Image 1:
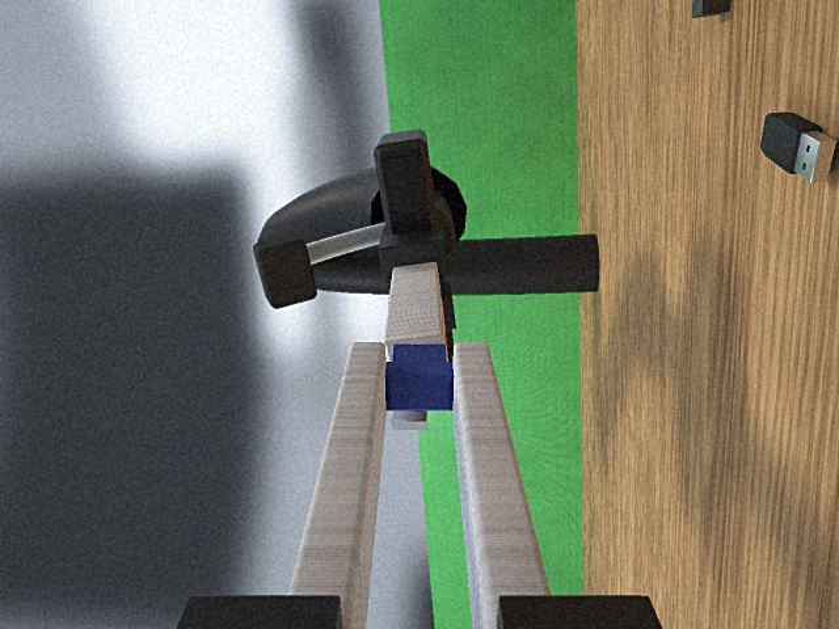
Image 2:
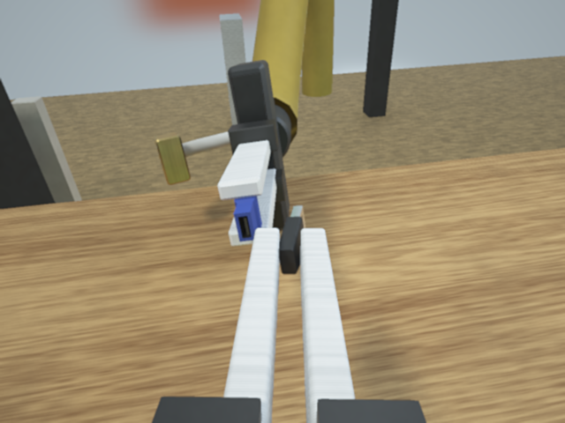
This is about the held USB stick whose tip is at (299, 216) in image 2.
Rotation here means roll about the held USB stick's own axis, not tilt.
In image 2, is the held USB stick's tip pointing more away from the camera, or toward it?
away
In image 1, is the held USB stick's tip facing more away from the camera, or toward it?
toward
